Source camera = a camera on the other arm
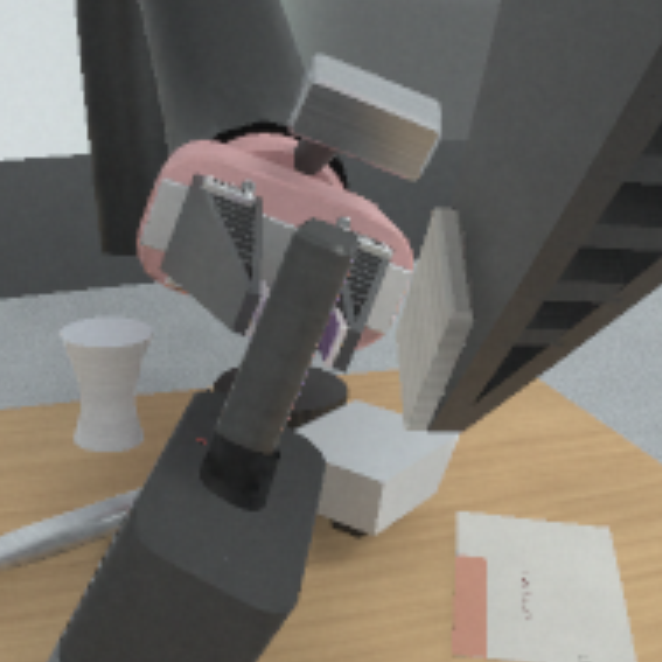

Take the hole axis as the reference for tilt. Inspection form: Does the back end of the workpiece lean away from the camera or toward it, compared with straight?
The back end leans 7° away from the camera.

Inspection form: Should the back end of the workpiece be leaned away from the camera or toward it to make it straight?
The back end should be leaned 7° toward the camera.

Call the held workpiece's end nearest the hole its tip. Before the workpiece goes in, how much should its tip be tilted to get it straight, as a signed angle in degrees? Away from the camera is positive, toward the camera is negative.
+7°

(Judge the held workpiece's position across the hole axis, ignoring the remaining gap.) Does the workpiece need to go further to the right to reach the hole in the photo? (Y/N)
Y

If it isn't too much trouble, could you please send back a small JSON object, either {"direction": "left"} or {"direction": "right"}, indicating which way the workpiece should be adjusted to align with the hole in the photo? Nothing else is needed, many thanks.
{"direction": "right"}

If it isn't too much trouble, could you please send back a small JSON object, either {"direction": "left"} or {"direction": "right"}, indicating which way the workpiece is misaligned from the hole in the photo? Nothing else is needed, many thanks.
{"direction": "left"}

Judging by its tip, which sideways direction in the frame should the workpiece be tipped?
Left

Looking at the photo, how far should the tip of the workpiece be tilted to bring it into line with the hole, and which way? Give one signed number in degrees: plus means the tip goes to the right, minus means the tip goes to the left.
-8°
